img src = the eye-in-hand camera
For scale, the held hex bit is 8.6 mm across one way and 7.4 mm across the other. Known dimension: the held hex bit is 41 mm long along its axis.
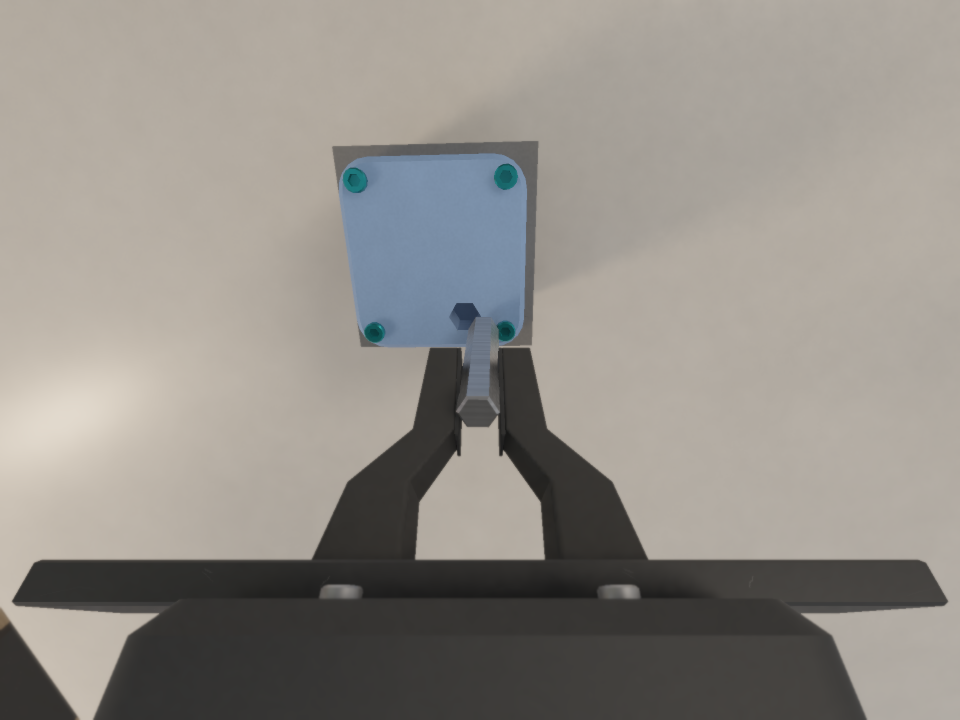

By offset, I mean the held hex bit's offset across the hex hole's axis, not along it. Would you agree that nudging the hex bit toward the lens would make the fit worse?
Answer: No
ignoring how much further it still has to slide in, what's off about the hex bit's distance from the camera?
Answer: it's too far
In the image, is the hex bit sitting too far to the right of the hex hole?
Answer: Yes
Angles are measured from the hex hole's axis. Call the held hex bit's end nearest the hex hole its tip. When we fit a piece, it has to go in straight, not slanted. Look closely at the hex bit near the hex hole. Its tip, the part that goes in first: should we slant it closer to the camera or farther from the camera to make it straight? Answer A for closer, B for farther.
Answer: B
